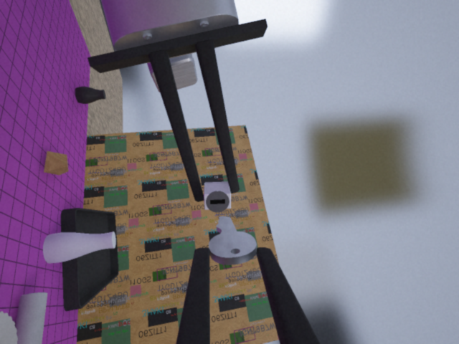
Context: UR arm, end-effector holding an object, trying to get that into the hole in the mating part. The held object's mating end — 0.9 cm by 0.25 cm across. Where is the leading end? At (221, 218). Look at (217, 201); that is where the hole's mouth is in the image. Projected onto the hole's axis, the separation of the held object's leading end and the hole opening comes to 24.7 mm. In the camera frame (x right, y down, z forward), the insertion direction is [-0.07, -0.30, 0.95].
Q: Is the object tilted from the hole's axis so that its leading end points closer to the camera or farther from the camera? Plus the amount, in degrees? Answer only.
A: farther, 1 degree

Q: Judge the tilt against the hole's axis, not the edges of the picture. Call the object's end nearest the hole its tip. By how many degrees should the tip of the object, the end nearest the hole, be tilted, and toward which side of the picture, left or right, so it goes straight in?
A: 7° to the right

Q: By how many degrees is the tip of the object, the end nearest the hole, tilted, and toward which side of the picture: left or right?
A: 7° to the left
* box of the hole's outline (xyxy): [209, 199, 225, 204]
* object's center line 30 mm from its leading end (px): (233, 247)
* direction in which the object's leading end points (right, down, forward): [-0.20, -0.27, 0.94]
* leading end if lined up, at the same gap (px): (219, 220)
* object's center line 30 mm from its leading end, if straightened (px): (224, 250)
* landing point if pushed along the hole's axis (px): (219, 200)
